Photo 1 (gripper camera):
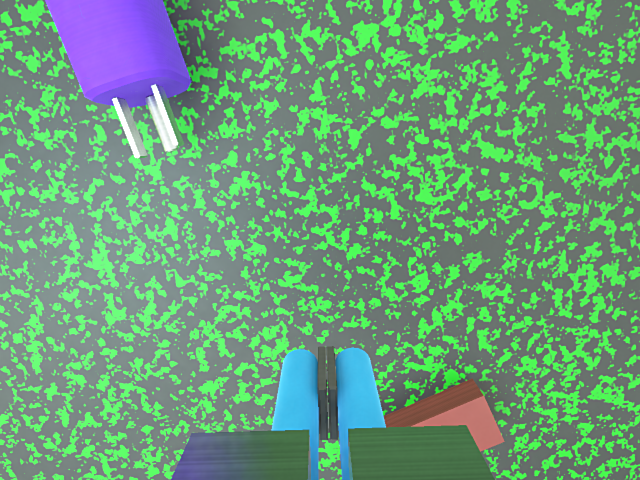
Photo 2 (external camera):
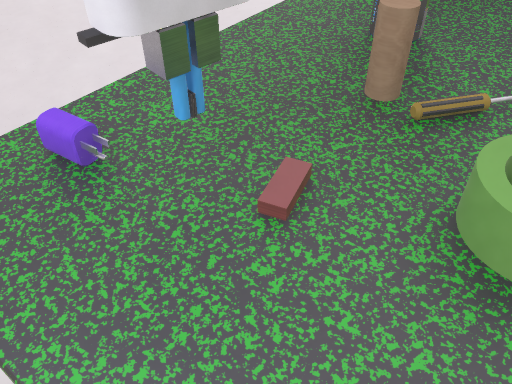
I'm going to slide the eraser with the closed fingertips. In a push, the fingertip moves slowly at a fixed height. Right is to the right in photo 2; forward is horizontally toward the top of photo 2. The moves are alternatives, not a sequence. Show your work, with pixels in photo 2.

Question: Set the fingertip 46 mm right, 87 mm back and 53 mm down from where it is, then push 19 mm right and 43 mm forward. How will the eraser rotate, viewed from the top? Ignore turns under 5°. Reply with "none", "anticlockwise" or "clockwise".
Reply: Center of mass: (285, 187)
Path: (252, 250) to (277, 206)
Looking along the push, its line passes 3 mm right of the center of mass.
That leaves almost no lever to turn it.
Answer: none

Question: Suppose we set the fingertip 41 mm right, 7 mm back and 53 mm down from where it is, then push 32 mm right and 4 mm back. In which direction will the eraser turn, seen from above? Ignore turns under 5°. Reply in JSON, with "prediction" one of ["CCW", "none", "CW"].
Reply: Center of mass: (285, 187)
Path: (246, 174) to (286, 177)
Looking along the push, its line passes 10 mm left of the center of mass.
Pushing on the left turns it clockwise.
Answer: {"prediction": "CW"}

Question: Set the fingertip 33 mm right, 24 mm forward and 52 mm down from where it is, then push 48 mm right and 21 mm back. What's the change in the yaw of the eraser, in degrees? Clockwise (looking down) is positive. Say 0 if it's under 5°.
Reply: Center of mass: (285, 187)
Path: (237, 150) to (295, 166)
Looking along the push, its line passes 25 mm left of the center of mass.
Pushing on the left turns it clockwise.
Answer: 24

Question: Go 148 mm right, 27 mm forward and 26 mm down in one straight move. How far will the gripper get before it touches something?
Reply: Path of the gripper's tip: (190, 114) to (376, 122)
Height above the table: 60 mm to 34 mm
Nothing is in the way.
Answer: All the way

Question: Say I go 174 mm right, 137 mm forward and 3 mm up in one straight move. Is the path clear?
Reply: Path of the gripper's tip: (190, 114) to (386, 33)
Height above the table: 60 mm to 64 mm
After 192 mm, a finger hits the wooden cylinder at (389, 6).
Answer: No.

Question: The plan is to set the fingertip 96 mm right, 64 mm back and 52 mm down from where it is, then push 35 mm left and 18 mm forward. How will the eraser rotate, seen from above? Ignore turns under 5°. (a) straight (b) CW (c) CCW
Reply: Center of mass: (285, 187)
Path: (323, 224) to (273, 207)
Looking along the push, its line passes 27 mm left of the center of mass.
Pushing on the left turns it clockwise.
Answer: b
